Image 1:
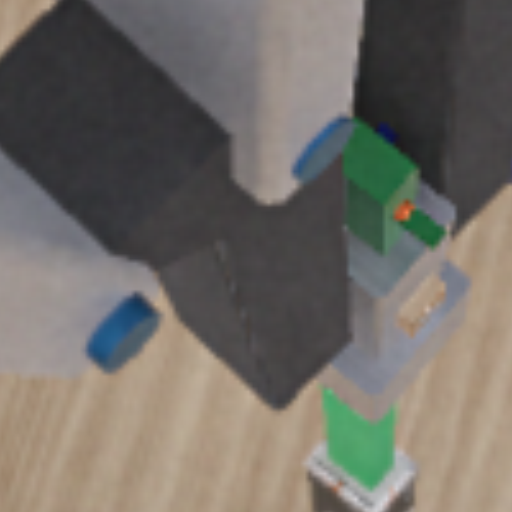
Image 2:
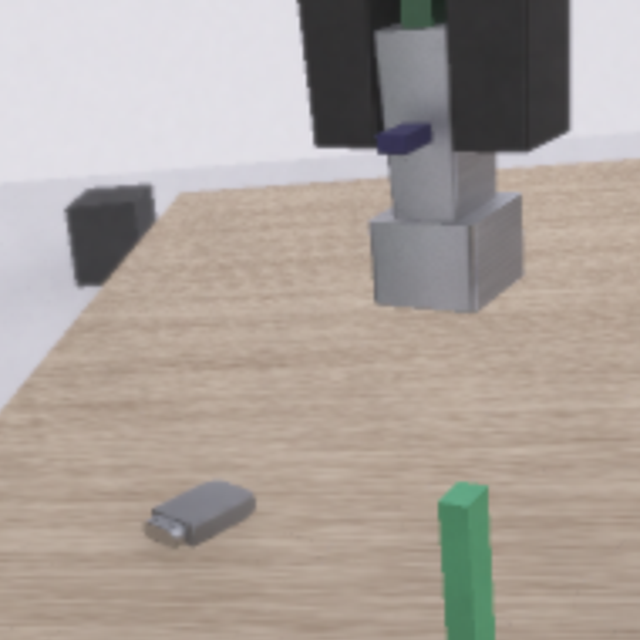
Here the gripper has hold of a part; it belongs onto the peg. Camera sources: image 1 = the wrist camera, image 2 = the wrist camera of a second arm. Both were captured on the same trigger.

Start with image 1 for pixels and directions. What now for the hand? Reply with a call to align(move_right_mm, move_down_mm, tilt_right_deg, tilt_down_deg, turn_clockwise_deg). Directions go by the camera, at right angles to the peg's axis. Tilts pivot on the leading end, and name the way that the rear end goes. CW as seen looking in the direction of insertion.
align(0.2, 0.2, 0, 0, 0)
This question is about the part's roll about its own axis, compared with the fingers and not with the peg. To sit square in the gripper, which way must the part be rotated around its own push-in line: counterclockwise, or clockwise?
It must be rotated clockwise, by 4.4 degrees.
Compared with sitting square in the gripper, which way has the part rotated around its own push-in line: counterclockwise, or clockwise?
It has rotated counterclockwise, by 4.4 degrees.
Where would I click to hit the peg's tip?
(358,390)
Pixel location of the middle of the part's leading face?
(353,316)
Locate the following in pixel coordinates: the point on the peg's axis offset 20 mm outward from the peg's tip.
(356,341)
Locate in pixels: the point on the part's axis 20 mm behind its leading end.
(351,251)
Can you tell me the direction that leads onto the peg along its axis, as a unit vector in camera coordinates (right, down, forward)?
[0.00, 0.16, 0.99]
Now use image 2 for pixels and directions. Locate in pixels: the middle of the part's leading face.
(450,290)
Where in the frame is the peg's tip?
(462,493)
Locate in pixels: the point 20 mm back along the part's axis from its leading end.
(441,133)
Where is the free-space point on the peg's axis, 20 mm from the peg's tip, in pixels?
(454,352)
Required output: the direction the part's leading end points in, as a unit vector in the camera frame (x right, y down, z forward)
[0.13, 0.95, 0.30]
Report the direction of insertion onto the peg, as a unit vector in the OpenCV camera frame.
[0.12, 0.95, 0.30]
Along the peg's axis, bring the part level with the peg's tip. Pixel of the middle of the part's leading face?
(462,494)
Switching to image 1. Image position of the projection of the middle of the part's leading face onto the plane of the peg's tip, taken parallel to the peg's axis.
(356,389)
